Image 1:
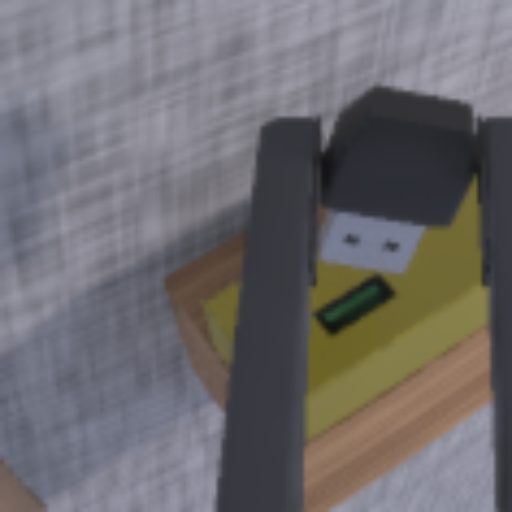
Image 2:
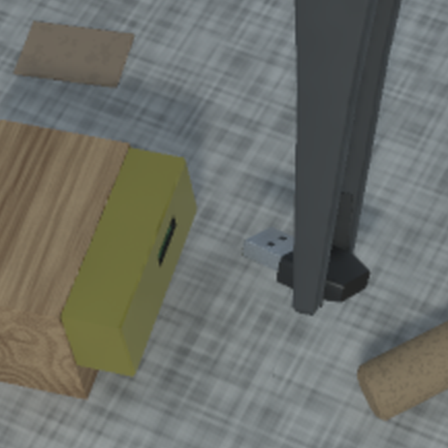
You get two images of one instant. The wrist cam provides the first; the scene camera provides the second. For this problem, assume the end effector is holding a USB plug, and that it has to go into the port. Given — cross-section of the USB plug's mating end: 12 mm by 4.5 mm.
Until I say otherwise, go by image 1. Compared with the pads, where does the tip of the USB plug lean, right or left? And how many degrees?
left, 16 deg
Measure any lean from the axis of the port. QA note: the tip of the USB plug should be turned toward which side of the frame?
Right
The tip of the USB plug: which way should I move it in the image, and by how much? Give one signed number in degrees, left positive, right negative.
-16°
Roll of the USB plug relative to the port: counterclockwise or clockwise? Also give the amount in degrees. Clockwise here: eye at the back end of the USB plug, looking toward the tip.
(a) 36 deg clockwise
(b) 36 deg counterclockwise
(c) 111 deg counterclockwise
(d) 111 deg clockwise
a
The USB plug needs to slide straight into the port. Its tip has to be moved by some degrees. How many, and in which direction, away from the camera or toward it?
6 degrees, away from the camera.
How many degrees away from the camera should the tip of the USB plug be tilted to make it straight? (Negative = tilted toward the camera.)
6°
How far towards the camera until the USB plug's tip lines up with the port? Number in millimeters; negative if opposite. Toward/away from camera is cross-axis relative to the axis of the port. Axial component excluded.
-5.4
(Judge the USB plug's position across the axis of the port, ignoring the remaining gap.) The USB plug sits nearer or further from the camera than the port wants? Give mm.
Nearer, 5.4 mm.
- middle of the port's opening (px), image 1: [355, 304]
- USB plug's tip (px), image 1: [360, 255]
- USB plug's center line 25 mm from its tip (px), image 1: [412, 132]
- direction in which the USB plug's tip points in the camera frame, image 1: [-0.27, 0.73, 0.62]
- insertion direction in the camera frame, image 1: [0.00, 0.68, 0.73]
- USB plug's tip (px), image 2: [256, 240]
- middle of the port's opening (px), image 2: [166, 240]
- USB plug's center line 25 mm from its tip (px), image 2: [340, 279]
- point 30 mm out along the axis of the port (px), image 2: [281, 263]
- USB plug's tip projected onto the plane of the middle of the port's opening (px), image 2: [166, 223]
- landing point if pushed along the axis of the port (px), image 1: [365, 334]
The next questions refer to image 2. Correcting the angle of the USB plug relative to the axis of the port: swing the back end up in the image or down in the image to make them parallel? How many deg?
up, 12 deg
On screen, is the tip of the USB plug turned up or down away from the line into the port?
up
